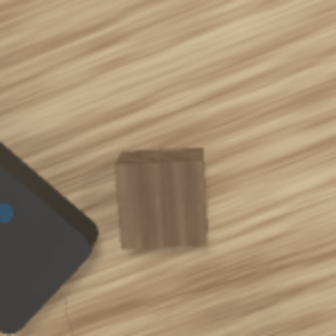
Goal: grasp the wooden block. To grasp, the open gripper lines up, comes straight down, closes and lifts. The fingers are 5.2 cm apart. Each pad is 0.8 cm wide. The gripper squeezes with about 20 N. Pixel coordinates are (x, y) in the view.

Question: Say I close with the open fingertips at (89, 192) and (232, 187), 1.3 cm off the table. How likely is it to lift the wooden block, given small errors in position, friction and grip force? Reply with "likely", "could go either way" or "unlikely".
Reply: likely
